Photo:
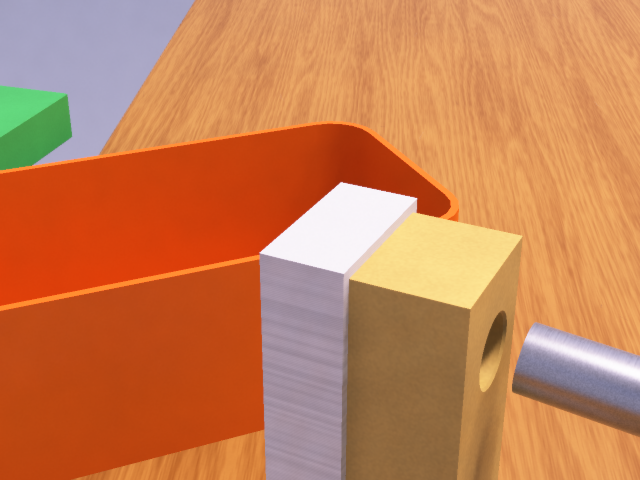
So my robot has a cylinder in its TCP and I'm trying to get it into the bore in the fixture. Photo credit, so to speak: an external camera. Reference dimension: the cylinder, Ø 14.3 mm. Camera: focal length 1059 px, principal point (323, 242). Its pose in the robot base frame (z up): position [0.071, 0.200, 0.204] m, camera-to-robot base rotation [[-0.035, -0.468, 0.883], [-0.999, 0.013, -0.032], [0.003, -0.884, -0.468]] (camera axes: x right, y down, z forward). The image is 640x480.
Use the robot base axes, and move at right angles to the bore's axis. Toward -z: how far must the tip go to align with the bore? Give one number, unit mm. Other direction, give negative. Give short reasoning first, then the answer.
Move toward the bottom of the picture ≈ 0.4 mm, along [-0.49, 0.27, -0.83]
Move further from the camera ≈ -5.3 mm, along [0.73, -0.39, -0.56]
z: 0.4 × -0.83 + -5.3 × -0.56 = 2.6 mm
=> -2.6
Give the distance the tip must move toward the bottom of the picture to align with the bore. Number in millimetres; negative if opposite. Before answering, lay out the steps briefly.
Tip at (524, 357), bore at (493, 351)
Gap along the axis ≈ 5.0 mm
Pushed straight in, it lands at (500, 350)
Its miss has a component of 2.0 px toward the top of the picture
Scale that way ≈ 5.23 px/mm
Offset = 2.0 / 5.23 = 0.4 mm
=> +0.4
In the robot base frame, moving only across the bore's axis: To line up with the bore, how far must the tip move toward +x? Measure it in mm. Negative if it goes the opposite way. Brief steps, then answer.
Move toward the bottom of the picture ≈ 0.4 mm, along [-0.49, 0.27, -0.83]
Move further from the camera ≈ -5.3 mm, along [0.73, -0.39, -0.56]
x: 0.4 × -0.49 + -5.3 × 0.73 = -4.1 mm
=> -4.1
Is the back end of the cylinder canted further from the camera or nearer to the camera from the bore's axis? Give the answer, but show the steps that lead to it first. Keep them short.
If it were straight, the cylinder would be seen about 79° from end-on
It's seen about 81° from end-on
Its back end leans 81 - 79 = 2° further from the camera, so its tip points nearer to the camera
=> further
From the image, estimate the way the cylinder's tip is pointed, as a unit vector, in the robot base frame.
[0.48, 0.87, 0.08]
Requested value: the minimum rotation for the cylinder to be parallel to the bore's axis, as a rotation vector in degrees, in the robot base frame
[-4, 2, 0]
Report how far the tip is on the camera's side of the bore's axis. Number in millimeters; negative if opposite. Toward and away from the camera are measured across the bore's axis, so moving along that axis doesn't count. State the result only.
-5.3
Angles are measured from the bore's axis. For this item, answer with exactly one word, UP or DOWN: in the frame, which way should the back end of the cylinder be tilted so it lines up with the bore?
UP
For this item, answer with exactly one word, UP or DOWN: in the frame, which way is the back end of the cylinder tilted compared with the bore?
DOWN
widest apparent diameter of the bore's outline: 78 px
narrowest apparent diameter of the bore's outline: 18 px
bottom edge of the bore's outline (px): (484, 389)
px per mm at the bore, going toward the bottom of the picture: 5.3
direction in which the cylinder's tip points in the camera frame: [-0.89, -0.29, 0.36]
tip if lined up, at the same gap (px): (518, 357)
